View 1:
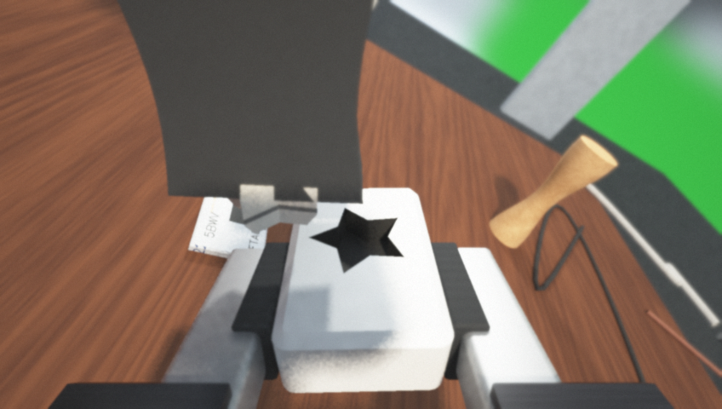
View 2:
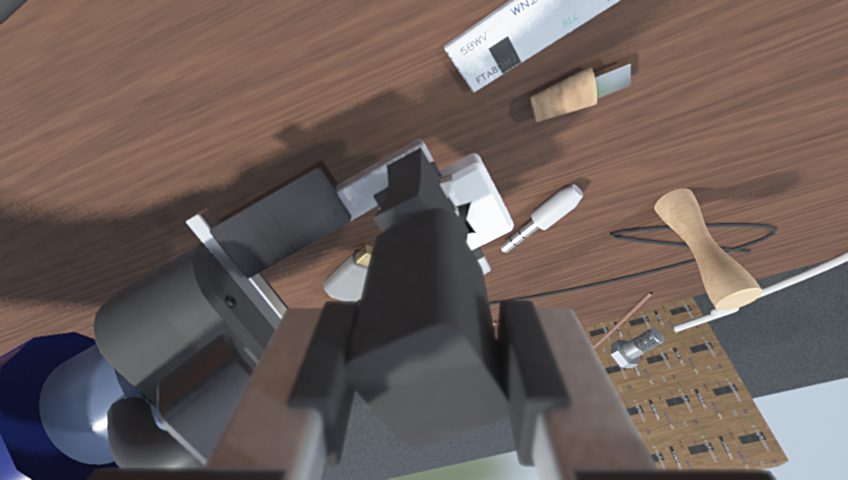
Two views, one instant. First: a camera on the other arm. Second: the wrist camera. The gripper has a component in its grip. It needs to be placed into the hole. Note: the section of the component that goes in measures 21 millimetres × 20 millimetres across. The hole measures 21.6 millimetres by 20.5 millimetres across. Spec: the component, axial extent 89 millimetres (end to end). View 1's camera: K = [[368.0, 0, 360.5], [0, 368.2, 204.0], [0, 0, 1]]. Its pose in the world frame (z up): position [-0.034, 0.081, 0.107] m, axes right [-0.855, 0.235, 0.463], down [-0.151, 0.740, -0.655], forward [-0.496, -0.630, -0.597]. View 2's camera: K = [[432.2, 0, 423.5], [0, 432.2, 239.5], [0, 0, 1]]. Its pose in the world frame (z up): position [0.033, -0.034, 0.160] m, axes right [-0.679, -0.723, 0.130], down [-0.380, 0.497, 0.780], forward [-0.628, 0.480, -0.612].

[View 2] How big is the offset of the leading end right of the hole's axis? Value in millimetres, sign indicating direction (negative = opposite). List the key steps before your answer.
Leading end at (429, 191), hole at (450, 222)
Gap along the axis ≈ 8.1 mm
Pushed straight in, it lands at (429, 184)
Its miss has a component of 18.8 px left
Scale that way ≈ 2.66 px/mm
Offset = 18.8 / 2.66 = 7.1 mm
=> -7.1
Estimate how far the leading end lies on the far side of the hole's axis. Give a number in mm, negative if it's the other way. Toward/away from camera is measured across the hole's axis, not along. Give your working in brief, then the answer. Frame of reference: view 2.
View 2: leading end at (429, 191), hole at (450, 222)
View 1: leading end at (276, 207), hole at (360, 236)
Let g be the gap along the axis, d the offset away from view 2's camera, and s the offset to the right in view 2
s ≈ -7.1 mm
In view 2 it looks -11.7 mm out along the axis: 0.39 g + 0.92 d + 0.05 s = -11.7
In view 1 it looks 5.8 mm out along the axis: 0.75 g - 0.26 d + 0.61 s = 5.8
Solving: g = 8.1 mm, d = -15.7 mm
=> -15.7
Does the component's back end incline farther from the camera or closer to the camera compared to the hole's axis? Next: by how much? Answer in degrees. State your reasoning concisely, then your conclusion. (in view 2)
If it were straight, the component would be seen about 19° from end-on
It's seen about 23° from end-on
Its back end leans 23 - 19 = 4° farther from the camera, so its leading end points closer to the camera
=> farther, 4 deg
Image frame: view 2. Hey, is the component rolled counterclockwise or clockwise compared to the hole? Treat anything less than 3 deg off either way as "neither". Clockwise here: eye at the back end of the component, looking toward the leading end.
neither
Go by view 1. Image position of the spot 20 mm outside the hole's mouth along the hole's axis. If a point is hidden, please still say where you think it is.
(360, 156)
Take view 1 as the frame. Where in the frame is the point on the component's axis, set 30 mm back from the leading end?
(261, 57)
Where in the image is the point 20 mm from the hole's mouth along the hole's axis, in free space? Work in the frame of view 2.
(453, 244)
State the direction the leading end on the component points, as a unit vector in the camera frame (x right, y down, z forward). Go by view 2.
[0.01, -0.49, 0.87]
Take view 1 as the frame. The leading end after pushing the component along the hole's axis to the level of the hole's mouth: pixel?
(281, 237)
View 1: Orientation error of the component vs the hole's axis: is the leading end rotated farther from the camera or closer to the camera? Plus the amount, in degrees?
farther, 3 deg
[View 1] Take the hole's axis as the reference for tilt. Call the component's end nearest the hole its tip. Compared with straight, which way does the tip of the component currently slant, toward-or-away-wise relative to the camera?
Away from the camera
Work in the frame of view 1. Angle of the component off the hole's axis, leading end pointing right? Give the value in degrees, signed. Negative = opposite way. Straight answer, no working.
-3
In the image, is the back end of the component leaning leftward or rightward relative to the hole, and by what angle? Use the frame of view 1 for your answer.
Rightward, 3°
